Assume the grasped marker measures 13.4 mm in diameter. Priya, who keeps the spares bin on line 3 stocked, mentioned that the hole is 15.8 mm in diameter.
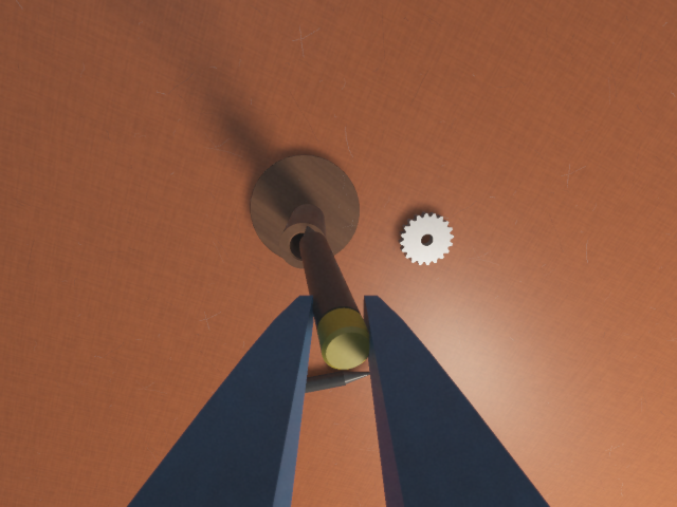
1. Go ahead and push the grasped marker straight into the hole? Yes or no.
No. Tilt the grasped marker's tail end 8° to the left and 5° toward the top of the picture, pivoting on its leading end. Move the grasped marker 2.7 mm to the left and 11.3 mm toward the bottom of the picture. Then push it straight in.

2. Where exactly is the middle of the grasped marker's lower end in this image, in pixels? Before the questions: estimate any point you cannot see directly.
x=307, y=227

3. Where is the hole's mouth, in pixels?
x=303, y=246

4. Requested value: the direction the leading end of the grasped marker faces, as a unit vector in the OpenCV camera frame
[-0.19, -0.38, 0.91]

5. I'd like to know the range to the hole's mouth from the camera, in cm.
17.5 cm

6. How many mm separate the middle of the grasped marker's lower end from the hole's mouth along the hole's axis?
0.3 mm

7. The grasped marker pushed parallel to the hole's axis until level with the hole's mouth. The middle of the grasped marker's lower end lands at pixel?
x=307, y=226

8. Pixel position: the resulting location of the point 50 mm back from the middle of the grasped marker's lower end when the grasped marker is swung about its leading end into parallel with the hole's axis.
x=303, y=254
